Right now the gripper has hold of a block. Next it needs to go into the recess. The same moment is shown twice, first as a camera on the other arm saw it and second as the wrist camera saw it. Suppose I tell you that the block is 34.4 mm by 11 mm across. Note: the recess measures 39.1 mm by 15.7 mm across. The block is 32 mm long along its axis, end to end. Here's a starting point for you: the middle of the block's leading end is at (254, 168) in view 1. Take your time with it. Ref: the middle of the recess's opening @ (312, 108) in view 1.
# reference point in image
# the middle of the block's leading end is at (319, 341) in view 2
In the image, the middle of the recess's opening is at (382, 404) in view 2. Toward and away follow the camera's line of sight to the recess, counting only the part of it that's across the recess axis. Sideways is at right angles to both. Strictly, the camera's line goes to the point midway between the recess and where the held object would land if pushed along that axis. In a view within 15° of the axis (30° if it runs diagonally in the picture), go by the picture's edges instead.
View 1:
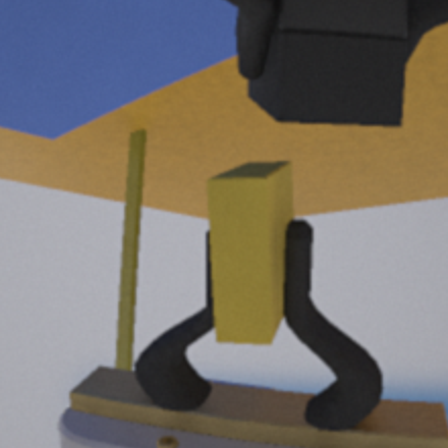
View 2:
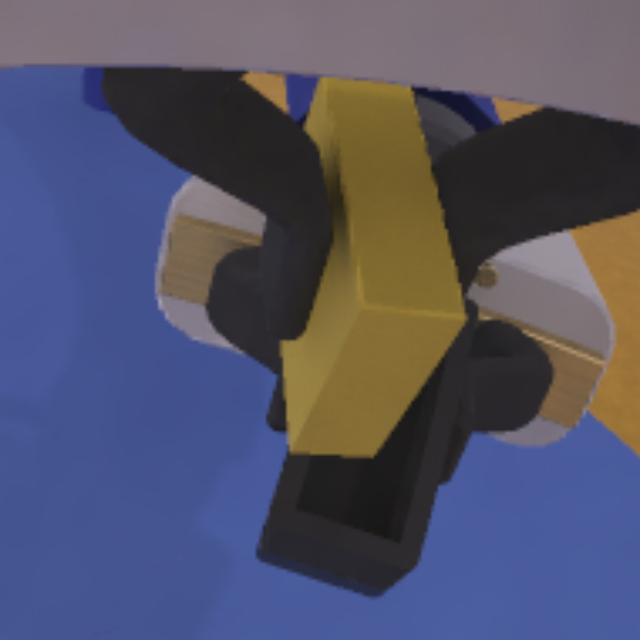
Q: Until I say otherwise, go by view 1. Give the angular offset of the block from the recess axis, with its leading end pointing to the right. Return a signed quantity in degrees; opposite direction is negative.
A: -5

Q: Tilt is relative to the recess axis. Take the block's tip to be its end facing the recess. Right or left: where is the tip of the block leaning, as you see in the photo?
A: left

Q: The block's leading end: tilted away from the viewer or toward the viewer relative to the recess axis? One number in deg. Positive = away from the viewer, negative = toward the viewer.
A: 8

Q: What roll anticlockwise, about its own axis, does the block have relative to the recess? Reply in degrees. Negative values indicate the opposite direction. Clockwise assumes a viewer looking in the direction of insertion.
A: 19

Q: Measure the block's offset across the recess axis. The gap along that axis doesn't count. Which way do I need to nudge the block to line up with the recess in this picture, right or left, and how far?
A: Right, 11 mm

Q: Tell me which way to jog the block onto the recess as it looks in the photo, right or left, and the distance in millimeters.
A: Right, 11 millimeters

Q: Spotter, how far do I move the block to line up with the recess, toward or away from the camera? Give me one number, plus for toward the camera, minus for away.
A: -2 mm

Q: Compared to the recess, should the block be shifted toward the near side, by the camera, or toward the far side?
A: Toward the far side, 2 mm.

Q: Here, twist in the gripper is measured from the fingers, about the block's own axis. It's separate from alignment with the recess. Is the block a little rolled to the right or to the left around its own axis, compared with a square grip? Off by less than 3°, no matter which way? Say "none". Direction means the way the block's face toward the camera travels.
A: none
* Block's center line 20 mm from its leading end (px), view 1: (259, 261)
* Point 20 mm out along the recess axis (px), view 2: (414, 345)
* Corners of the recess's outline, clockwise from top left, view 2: (362, 280), (457, 312), (400, 543), (295, 508)
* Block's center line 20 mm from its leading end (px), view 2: (360, 249)
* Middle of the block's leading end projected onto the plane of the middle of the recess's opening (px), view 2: (307, 380)
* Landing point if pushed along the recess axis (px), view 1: (256, 106)
